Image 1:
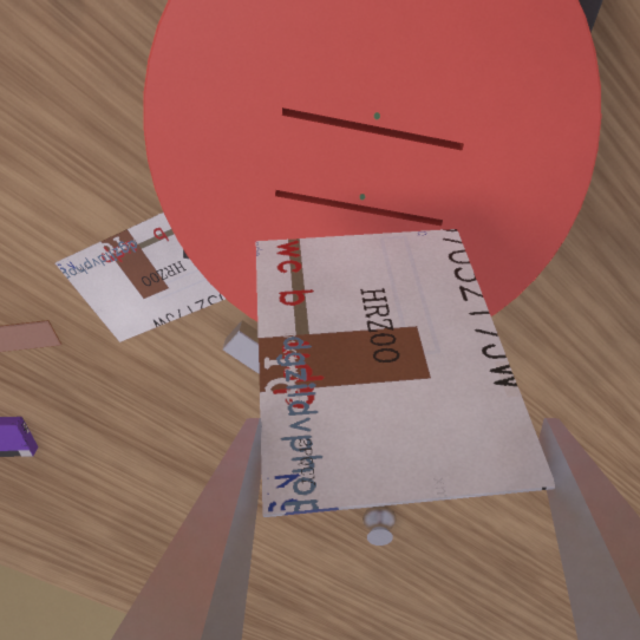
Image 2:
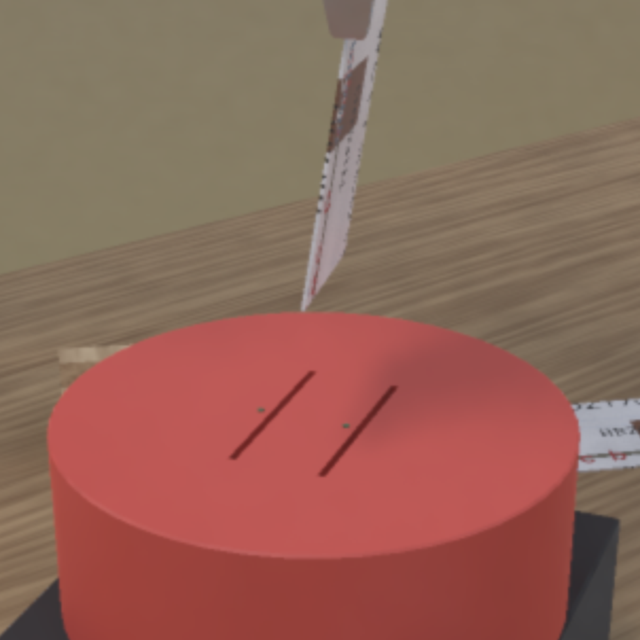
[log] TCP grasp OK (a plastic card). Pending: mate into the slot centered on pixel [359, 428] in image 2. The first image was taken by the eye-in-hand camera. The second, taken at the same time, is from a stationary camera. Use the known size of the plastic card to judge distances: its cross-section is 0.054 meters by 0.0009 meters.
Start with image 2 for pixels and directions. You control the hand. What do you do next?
Swing the plastic card's tail end 9 degrees to the left and 5 degrees toward the viewer, pivoting on its tip. Turn it 10 degrees clockwise, as seen from its tail end. Move the plastic card 9 mm to the right and 1 mm toward the viewer. Then slide it straight in.
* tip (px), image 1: (357, 236)
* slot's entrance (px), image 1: (360, 208)
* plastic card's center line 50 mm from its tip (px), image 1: (384, 365)
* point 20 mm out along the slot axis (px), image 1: (360, 235)
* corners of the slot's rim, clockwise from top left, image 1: (276, 189), (442, 219), (440, 226), (275, 196)
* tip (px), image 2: (323, 280)
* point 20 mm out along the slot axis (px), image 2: (360, 359)
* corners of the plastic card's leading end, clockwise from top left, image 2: (340, 254), (343, 255), (305, 310), (302, 309)
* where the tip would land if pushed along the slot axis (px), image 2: (323, 426)
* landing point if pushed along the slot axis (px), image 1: (358, 178)
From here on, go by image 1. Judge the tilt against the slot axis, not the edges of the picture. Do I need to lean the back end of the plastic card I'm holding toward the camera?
Yes.
